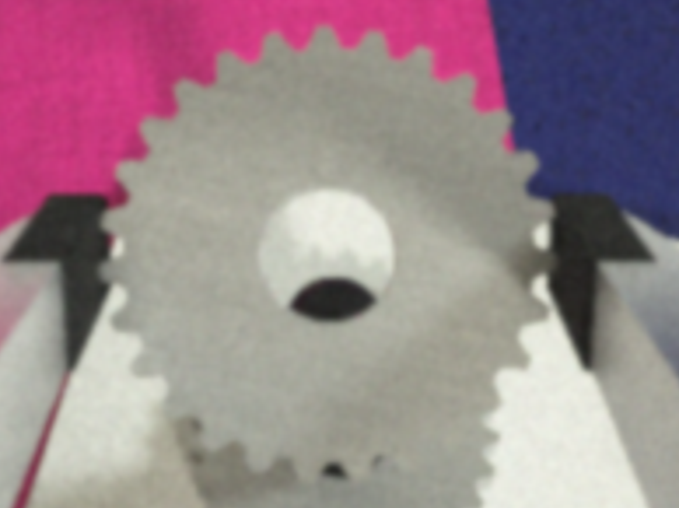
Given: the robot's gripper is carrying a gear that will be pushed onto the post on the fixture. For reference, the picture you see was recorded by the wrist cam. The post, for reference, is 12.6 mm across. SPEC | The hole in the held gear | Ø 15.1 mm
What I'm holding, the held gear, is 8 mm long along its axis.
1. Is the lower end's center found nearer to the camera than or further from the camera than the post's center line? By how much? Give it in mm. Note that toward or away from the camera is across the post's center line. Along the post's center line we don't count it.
0 mm

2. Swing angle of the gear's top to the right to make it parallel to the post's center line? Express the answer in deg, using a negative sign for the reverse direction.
0

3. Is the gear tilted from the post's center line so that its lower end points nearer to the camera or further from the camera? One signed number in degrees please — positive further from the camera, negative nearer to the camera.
22

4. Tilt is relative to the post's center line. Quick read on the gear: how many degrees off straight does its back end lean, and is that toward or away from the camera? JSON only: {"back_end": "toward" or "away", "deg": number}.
{"back_end": "toward", "deg": 22}

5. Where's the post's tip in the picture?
(333, 315)

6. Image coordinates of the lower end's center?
(328, 256)

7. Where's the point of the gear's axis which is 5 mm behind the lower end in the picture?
(328, 255)

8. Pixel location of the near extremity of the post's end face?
(336, 347)

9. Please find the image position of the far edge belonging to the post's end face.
(331, 284)

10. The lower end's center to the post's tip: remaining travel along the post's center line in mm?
18 mm

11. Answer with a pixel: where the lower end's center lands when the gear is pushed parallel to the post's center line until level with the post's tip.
(333, 314)

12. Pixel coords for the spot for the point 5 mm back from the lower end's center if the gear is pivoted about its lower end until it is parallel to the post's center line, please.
(327, 238)
